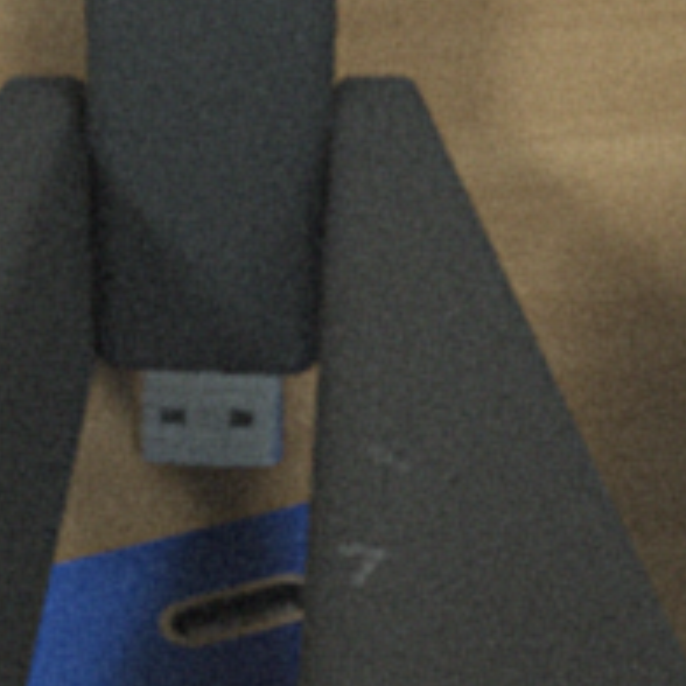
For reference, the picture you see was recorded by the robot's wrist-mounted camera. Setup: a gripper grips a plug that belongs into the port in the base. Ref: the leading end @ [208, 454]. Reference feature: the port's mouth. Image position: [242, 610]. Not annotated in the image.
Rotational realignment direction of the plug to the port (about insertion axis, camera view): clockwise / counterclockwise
counterclockwise

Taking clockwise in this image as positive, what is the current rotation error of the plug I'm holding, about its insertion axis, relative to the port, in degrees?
+24°

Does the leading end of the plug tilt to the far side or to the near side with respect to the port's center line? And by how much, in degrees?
near side, 1°

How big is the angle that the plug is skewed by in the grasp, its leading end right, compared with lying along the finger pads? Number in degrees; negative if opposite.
-3

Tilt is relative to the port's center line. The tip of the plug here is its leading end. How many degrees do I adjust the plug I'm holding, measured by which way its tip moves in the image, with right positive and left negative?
2°

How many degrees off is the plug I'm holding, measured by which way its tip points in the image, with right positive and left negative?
-2°

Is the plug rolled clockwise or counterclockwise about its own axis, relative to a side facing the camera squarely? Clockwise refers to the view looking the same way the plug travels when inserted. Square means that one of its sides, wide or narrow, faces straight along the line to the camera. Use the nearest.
clockwise

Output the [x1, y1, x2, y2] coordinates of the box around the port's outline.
[169, 582, 314, 639]

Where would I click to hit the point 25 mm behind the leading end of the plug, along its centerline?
[212, 36]

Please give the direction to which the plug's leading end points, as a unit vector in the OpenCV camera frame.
[-0.04, 0.89, 0.46]

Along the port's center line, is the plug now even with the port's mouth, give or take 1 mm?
no

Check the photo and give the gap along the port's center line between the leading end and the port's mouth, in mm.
11 mm

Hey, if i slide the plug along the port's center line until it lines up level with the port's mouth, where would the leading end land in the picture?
[213, 606]
